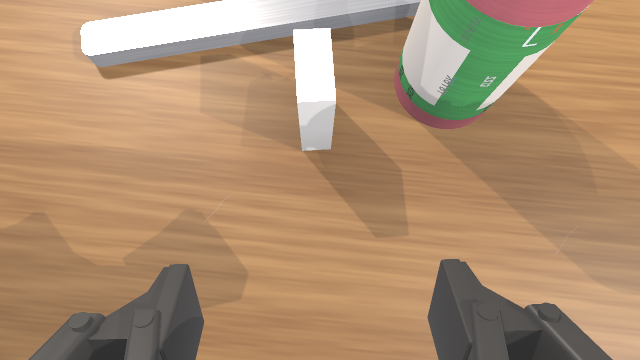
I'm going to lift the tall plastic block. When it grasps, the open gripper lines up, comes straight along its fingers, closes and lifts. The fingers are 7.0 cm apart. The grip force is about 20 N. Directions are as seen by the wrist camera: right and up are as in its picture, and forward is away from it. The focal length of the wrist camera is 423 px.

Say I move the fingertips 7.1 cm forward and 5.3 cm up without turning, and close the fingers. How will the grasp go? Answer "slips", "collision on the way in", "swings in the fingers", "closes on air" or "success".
closes on air

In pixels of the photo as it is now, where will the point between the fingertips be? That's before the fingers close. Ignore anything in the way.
(316, 137)

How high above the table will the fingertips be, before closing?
5.6 cm

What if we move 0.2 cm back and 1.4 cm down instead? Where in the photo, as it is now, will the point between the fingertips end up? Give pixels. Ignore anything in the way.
(315, 341)

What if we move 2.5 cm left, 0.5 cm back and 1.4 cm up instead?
(228, 247)

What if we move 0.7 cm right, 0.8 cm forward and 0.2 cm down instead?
(338, 291)

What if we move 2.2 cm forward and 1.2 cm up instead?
(316, 241)

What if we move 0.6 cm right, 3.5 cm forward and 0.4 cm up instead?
(333, 257)

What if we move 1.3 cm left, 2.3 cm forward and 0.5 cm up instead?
(278, 261)

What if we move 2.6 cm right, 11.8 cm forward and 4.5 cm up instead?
(363, 159)
